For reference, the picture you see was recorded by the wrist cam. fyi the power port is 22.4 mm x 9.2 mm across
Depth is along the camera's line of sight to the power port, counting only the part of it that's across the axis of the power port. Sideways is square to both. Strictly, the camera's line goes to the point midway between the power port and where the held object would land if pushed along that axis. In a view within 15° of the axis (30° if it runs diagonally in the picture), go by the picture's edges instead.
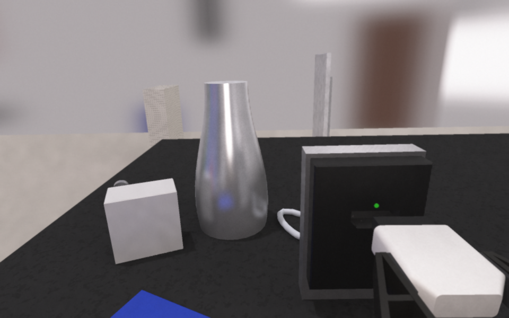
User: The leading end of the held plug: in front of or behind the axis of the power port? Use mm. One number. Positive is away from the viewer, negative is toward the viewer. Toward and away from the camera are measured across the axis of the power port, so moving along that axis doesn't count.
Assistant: -2
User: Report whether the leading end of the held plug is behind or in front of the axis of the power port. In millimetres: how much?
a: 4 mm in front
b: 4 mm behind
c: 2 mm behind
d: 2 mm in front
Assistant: d
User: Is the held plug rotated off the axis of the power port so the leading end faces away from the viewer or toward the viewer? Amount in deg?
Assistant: Toward, 0.3°
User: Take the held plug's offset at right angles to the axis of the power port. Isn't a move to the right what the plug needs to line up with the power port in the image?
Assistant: No
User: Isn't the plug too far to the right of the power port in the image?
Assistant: Yes
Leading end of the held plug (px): (397, 225)
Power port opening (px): (374, 219)
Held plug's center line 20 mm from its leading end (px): (423, 255)
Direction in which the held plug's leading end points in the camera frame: [0.01, -0.31, 0.95]
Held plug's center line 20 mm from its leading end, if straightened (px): (424, 255)
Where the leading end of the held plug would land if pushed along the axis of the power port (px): (383, 208)
